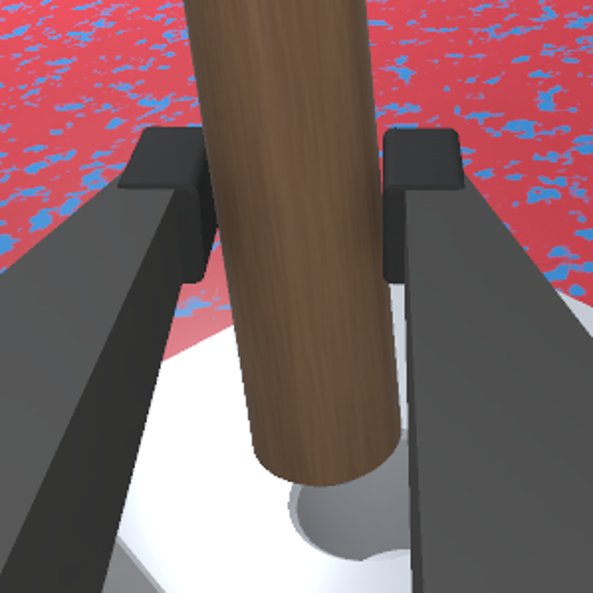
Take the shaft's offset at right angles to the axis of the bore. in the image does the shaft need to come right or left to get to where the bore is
right
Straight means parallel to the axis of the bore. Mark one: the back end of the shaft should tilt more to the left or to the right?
left
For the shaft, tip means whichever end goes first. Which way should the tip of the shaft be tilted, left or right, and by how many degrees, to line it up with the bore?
Right, 3 degrees
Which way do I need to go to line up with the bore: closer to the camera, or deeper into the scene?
Closer to the camera.
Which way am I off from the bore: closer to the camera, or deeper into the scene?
Deeper into the scene.
